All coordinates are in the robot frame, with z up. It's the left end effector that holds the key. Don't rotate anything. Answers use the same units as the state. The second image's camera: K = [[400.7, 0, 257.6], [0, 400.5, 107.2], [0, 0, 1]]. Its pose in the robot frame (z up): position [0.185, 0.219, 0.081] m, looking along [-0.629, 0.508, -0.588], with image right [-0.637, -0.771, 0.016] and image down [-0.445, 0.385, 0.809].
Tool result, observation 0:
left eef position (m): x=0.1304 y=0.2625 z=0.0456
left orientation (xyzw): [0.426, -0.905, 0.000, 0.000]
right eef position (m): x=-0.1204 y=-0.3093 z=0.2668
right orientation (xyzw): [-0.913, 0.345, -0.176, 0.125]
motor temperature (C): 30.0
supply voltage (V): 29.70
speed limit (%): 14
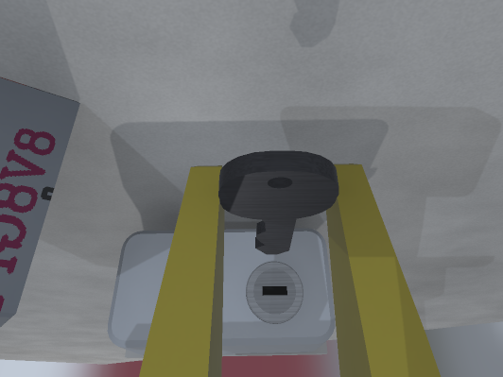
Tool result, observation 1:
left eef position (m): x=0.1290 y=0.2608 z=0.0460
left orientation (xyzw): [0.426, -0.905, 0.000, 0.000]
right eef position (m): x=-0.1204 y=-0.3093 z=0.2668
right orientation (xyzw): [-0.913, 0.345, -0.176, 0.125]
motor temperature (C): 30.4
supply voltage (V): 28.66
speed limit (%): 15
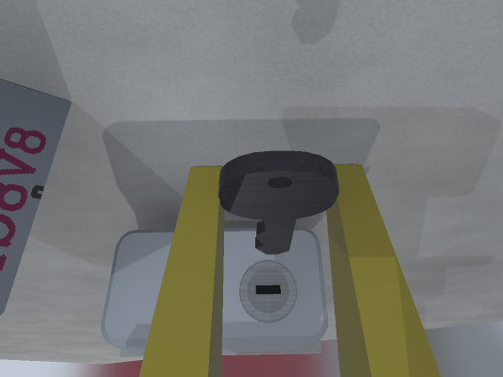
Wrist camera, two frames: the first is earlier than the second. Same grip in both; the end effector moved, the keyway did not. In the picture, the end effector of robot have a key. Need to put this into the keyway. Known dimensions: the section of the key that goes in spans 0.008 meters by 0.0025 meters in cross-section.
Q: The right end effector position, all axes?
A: x=-0.1204 y=-0.3093 z=0.2668
